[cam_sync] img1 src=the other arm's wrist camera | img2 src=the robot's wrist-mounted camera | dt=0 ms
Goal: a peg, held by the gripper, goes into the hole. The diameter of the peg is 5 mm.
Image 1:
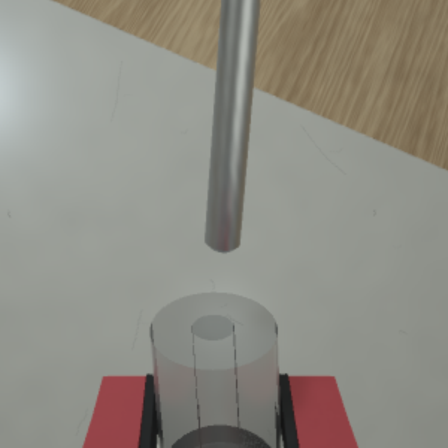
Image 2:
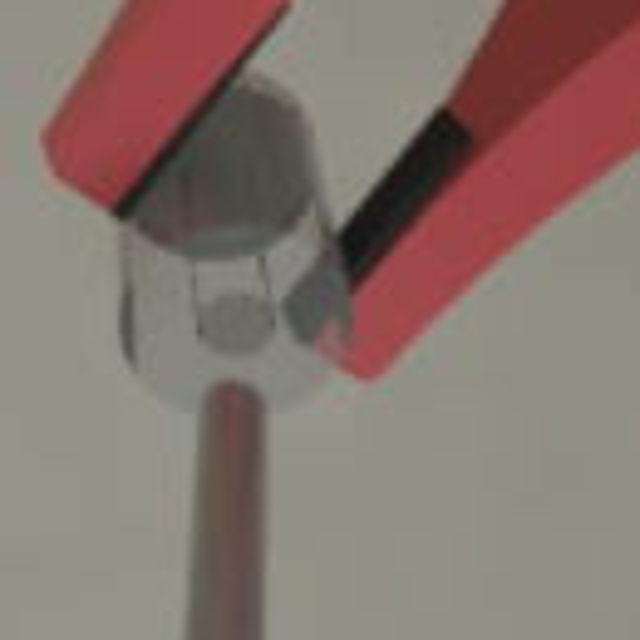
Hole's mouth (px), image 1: (213, 327)
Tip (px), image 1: (221, 246)
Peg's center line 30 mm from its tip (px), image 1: (238, 33)
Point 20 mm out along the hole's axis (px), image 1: (205, 198)
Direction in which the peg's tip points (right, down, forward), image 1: [-0.04, 0.97, 0.23]
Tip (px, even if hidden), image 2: (233, 404)
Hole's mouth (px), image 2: (236, 325)
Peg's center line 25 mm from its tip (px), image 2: (225, 614)
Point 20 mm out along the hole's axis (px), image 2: (256, 482)
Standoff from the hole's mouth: 13.1 mm
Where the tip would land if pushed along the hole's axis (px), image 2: (222, 307)
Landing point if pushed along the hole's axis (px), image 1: (226, 329)
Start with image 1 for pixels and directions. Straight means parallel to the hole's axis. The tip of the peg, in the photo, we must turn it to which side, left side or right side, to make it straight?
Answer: right
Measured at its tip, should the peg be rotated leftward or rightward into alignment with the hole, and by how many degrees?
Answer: Rightward, 7°
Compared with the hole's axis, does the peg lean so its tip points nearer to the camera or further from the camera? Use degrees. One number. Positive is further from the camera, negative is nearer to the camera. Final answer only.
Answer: 1
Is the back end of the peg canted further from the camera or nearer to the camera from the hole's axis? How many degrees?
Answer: Nearer, 1°
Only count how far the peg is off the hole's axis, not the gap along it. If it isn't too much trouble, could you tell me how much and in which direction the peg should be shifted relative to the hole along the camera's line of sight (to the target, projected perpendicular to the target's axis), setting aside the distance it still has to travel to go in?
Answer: 0.7 mm away from the camera
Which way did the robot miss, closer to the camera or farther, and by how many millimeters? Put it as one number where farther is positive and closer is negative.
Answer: -0.7 mm
